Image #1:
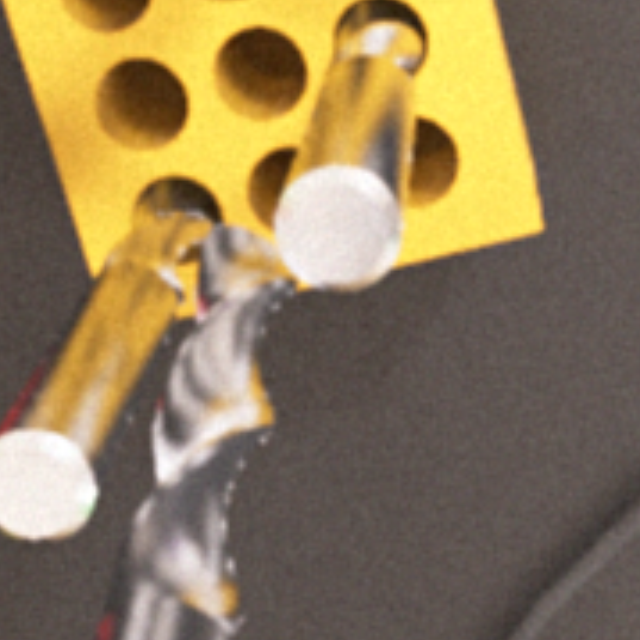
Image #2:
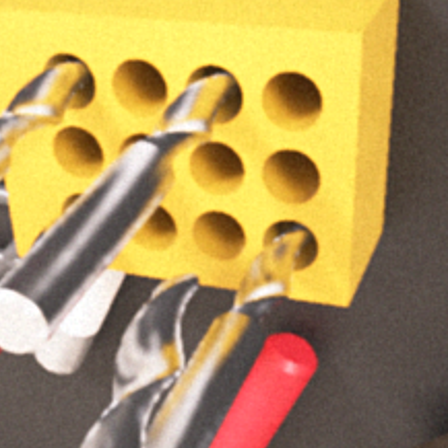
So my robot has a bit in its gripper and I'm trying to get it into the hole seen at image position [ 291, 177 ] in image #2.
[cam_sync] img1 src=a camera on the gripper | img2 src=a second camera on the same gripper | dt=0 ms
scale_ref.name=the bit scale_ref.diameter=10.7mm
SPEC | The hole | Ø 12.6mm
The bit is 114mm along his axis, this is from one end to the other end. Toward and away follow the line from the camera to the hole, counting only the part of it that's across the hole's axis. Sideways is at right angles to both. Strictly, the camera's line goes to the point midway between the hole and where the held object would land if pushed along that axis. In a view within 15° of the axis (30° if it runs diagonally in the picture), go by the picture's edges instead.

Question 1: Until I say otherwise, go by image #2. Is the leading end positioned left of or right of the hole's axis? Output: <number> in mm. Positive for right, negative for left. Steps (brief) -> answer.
Leading end at [175, 290], hole at [291, 177]
Gap along the axis ≈ 49.6 mm
Pushed straight in, it lands at [262, 165]
Its miss has a component of 30.6 px left
Scale that way ≈ 4.88 px/mm
Offset = 30.6 / 4.88 = 6.3 mm
Final answer: -6.3

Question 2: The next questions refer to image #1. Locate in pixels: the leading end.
[253, 256]

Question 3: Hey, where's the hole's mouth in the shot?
[293, 191]

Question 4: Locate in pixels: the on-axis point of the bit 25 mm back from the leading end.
[225, 380]

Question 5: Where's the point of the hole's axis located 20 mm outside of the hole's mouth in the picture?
[279, 234]

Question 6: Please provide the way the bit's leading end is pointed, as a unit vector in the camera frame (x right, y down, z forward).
[0.05, -0.47, 0.88]

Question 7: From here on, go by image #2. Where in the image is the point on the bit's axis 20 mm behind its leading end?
[149, 363]

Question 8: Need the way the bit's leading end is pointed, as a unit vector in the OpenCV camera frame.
[0.20, -0.64, 0.74]

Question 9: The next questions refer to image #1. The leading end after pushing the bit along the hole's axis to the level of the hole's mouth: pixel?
[294, 143]

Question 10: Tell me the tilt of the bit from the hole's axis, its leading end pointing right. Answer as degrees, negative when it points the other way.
-3
